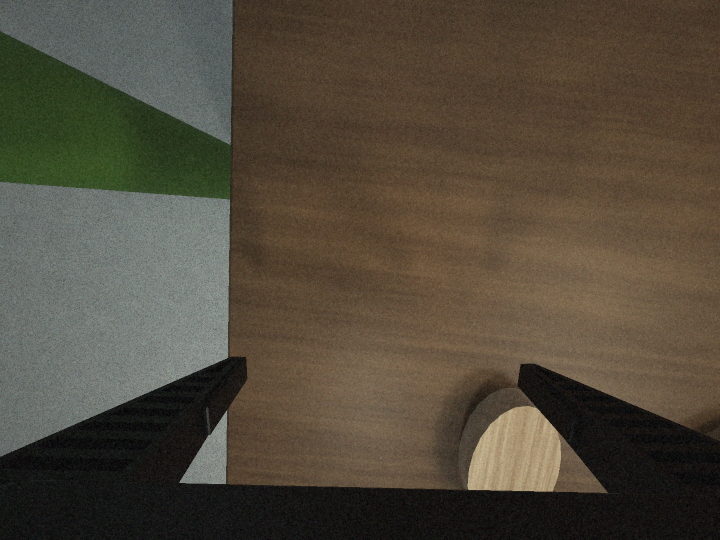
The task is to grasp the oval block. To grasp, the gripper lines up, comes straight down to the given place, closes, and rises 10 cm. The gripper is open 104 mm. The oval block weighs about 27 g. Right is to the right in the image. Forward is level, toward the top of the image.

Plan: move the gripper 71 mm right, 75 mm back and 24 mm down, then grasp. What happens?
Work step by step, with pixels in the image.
Open fingertips: (413, 474) and (613, 478)
Their height above the table: 18 mm
Way in: clear.
Between the pads: nothing. They close 3 mm short of it.
Answer: The fingers miss it, and close on air.

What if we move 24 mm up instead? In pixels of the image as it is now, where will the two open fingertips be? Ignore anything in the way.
(217, 410) and (560, 418)

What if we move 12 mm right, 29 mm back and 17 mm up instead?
(270, 470) and (570, 477)

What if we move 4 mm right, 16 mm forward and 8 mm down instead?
(260, 321) and (521, 327)

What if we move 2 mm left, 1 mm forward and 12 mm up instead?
(228, 385) and (533, 392)
